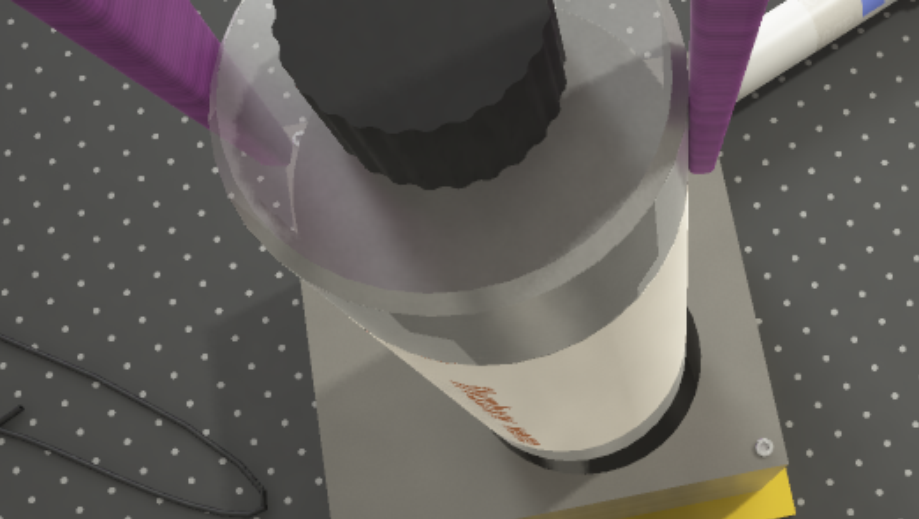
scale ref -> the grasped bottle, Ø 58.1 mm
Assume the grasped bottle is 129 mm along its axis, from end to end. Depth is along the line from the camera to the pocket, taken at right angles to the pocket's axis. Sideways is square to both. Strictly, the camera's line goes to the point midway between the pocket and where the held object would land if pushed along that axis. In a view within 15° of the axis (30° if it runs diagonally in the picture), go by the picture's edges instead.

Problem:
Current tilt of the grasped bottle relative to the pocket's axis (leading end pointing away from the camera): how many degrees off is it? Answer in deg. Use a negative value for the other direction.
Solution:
-1

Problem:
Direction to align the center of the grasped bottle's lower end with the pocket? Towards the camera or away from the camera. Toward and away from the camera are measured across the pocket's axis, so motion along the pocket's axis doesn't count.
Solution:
towards
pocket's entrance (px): x=584, y=358
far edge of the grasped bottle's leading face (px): x=532, y=264
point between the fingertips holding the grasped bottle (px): x=489, y=157
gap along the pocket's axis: 6.7 mm
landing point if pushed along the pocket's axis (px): x=577, y=358
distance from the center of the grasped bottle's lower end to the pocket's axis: 1.9 mm
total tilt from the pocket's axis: 1 deg
